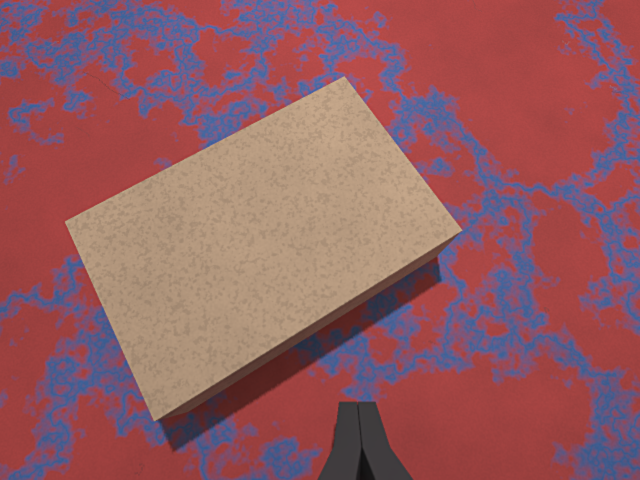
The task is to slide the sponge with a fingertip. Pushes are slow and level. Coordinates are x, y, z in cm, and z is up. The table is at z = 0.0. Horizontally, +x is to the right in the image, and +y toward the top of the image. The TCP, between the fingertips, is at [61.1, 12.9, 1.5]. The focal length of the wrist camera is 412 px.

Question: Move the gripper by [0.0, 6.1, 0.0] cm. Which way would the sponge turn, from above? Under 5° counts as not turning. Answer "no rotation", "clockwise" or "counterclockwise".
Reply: counterclockwise
